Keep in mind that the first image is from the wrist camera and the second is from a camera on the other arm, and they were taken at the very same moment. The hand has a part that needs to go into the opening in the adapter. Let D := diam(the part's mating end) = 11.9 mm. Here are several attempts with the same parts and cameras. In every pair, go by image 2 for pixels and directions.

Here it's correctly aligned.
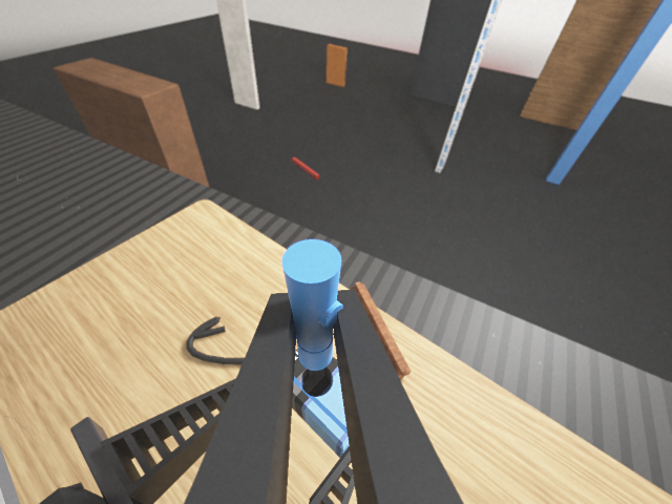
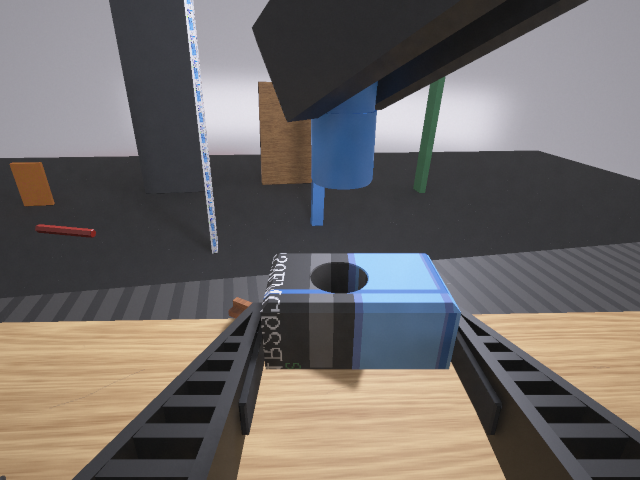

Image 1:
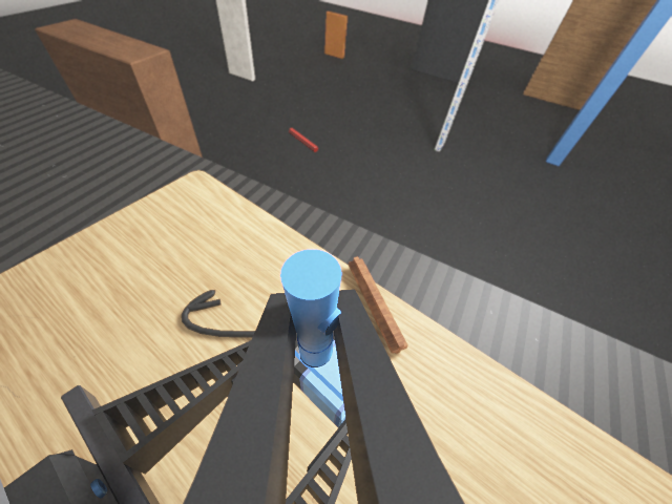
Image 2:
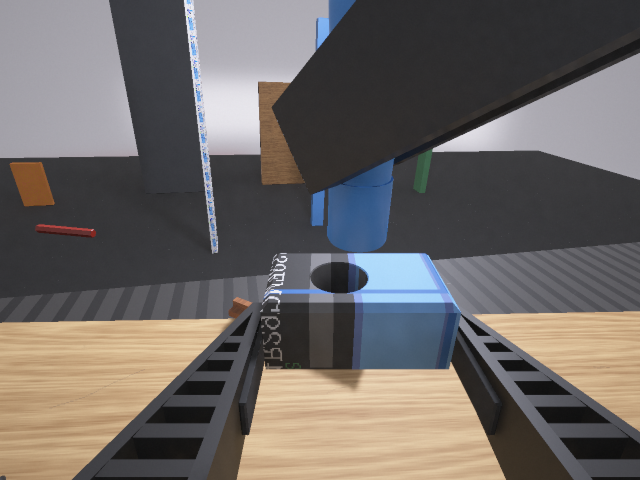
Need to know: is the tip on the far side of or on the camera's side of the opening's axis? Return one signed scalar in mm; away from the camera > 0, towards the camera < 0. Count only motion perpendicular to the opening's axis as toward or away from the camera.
-2.5
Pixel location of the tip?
(356, 238)
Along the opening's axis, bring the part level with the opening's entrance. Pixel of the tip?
(354, 283)

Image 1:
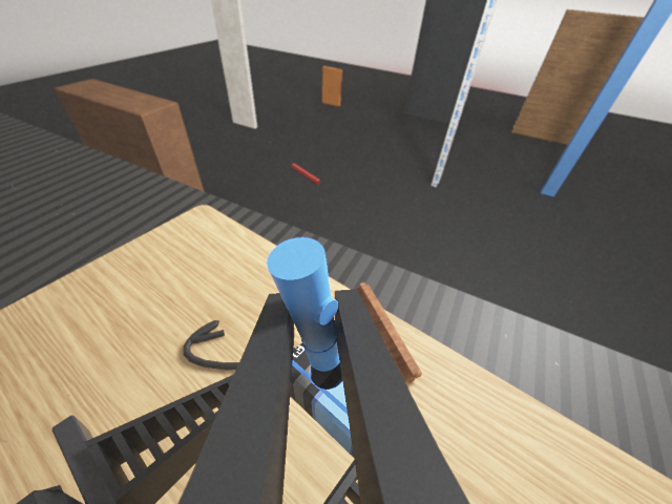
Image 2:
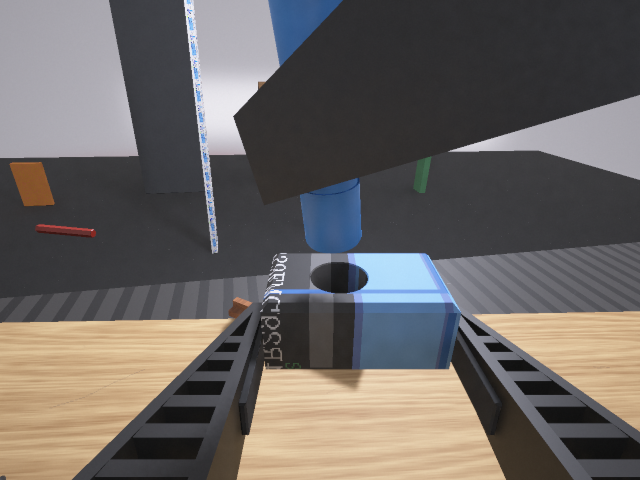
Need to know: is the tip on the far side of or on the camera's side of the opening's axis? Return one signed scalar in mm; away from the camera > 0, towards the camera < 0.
0.5
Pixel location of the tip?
(333, 238)
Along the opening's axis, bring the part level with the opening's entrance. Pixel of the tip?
(332, 275)

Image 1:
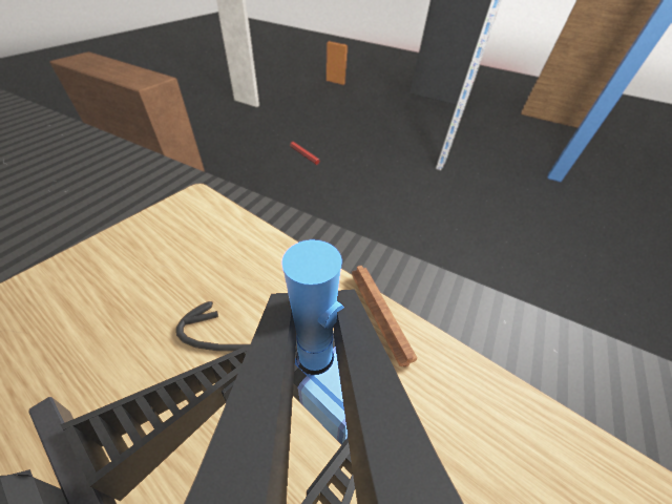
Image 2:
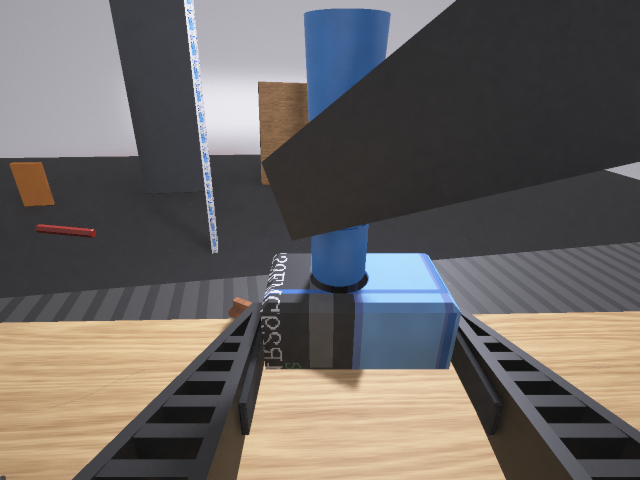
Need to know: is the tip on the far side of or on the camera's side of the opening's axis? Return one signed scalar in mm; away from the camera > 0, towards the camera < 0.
0.3
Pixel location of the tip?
(338, 272)
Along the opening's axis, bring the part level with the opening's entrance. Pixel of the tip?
(338, 275)

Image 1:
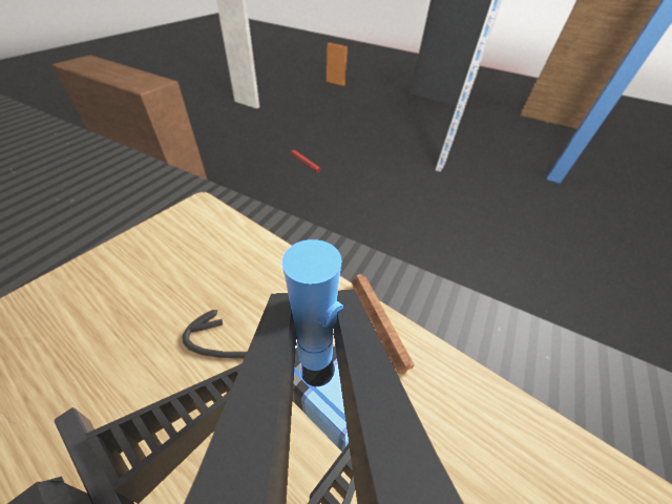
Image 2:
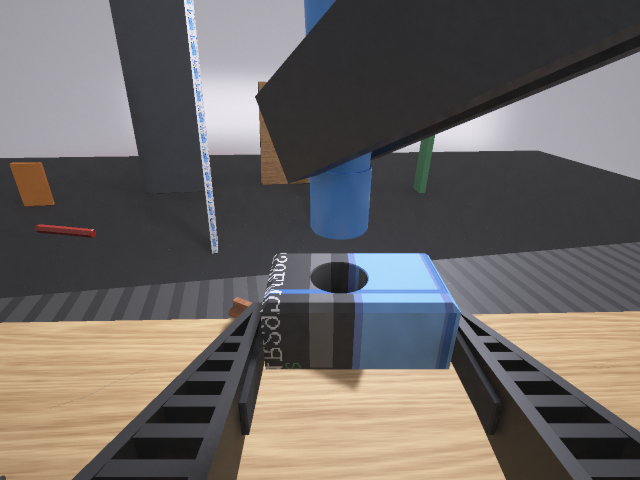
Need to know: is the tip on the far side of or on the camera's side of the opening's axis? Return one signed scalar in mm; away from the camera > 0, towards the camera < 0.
-0.3
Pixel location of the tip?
(339, 227)
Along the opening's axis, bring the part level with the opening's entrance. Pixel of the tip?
(337, 277)

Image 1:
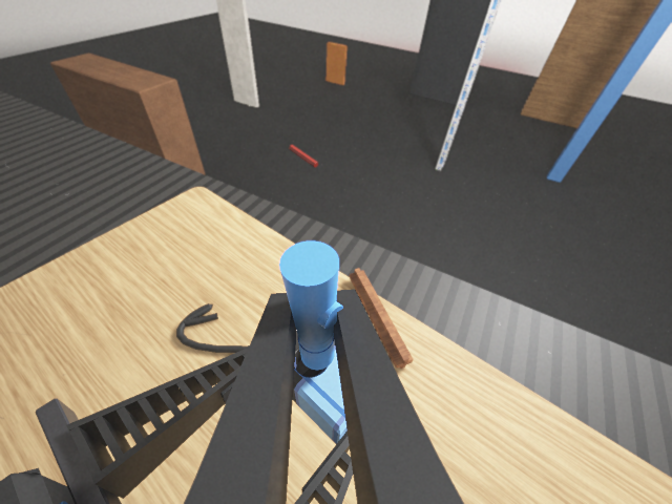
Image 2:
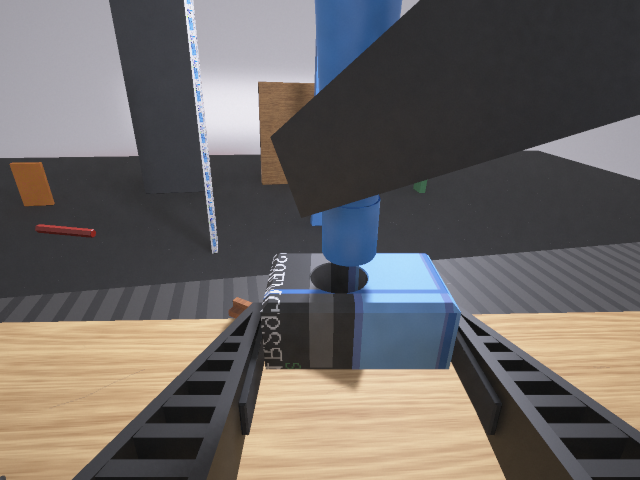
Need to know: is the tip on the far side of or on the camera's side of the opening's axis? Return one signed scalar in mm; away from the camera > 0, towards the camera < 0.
1.5
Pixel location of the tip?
(348, 252)
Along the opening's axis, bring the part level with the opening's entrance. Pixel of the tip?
(348, 273)
